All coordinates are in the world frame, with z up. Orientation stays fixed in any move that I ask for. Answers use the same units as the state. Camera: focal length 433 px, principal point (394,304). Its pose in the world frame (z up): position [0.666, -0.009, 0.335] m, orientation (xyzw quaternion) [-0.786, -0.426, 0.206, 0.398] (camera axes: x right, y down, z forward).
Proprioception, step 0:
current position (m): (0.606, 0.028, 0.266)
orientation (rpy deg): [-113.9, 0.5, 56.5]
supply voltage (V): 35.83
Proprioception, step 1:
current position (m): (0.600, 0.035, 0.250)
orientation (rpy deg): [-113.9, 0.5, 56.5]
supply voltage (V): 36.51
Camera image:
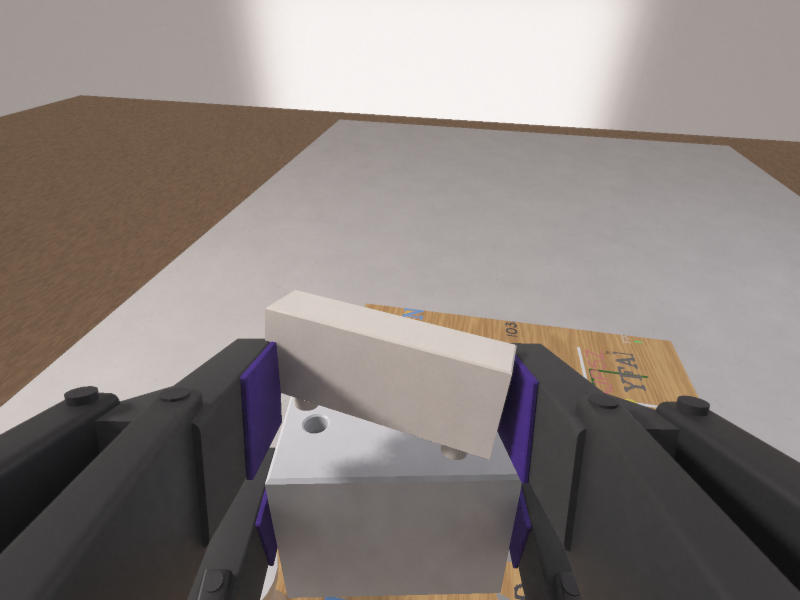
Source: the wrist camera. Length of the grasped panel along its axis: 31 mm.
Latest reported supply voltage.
36.51 V
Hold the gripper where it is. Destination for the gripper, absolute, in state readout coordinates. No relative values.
(0.600, 0.035, 0.250)
